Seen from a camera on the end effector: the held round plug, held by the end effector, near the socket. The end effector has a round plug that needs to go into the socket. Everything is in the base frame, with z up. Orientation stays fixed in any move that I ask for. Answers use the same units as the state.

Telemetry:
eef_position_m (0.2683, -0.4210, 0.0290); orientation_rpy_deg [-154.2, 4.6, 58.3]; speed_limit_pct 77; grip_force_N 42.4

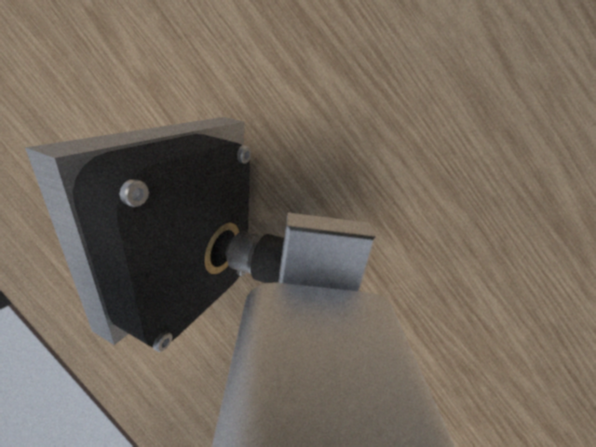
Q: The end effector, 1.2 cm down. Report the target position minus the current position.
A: (0.0000, 0.0000, -0.0120)
